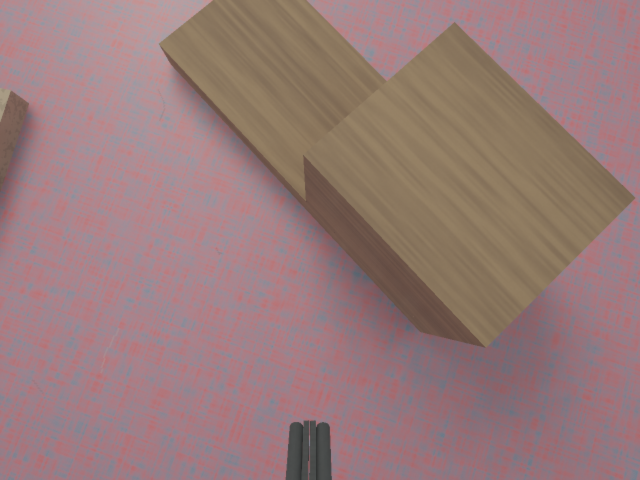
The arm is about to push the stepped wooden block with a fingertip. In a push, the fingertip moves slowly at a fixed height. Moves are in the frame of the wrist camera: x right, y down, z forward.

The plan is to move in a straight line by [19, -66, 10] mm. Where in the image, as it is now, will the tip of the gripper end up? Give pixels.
[373, 204]

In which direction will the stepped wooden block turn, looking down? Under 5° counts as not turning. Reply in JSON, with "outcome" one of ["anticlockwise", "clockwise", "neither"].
{"outcome": "neither"}

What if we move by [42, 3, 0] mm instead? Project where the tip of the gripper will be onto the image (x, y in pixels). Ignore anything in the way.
[458, 443]

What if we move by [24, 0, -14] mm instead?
[401, 455]

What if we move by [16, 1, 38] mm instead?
[356, 392]
